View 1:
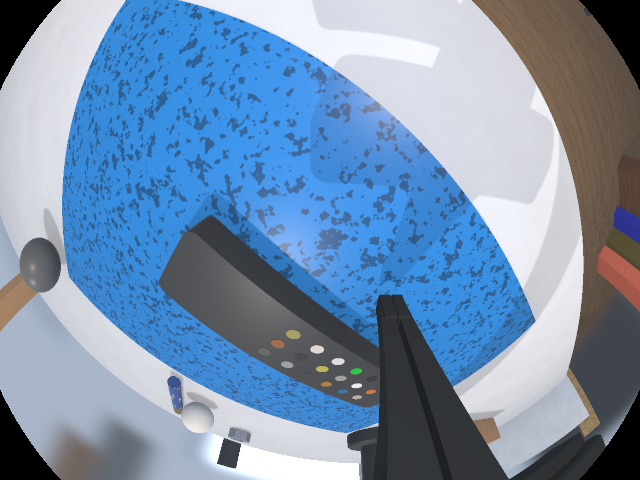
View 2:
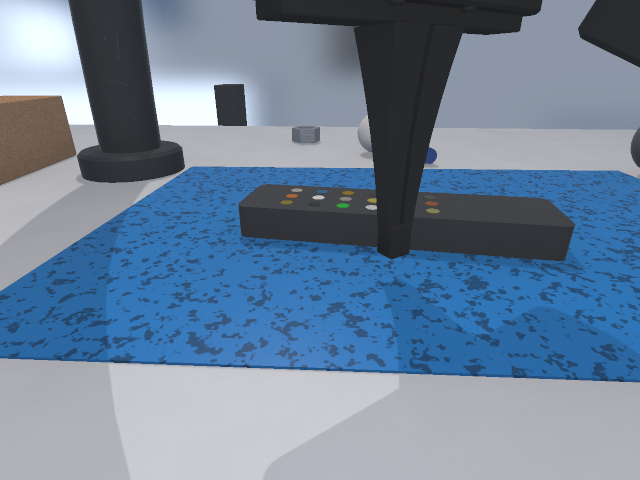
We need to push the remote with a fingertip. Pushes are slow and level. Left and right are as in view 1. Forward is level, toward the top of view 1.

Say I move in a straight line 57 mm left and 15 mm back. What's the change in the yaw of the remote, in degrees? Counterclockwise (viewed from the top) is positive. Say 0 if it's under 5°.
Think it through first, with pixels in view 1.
The push goes from [388, 302] to [268, 322].
In view 1, it goes mostly left.
The center of mass is at [307, 347]. Projected to the push's height, it's at [307, 352].
The push's line passes above the center of mass.
Pushing left, above the center of mass, turns it counterclockwise.
Answer: 17

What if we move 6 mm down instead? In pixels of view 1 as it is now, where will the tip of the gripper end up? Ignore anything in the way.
[385, 293]

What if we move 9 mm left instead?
[368, 302]

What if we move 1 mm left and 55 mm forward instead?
[406, 178]
